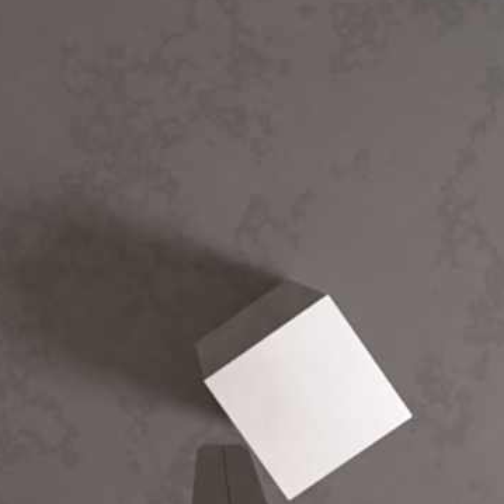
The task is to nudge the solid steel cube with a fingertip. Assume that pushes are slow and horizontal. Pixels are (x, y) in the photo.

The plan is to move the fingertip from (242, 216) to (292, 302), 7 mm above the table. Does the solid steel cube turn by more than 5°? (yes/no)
yes
